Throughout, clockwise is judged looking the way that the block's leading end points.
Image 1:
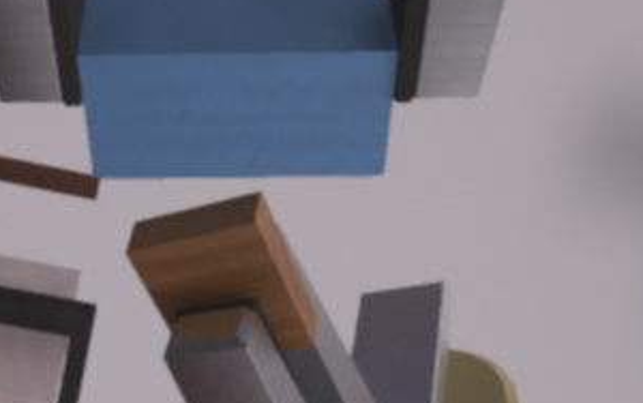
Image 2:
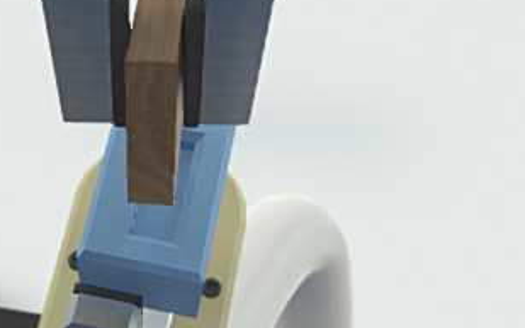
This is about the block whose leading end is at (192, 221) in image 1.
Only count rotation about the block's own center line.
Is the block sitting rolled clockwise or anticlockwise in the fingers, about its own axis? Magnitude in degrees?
clockwise, 4°
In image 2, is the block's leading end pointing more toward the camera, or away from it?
away
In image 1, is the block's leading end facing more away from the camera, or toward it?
toward
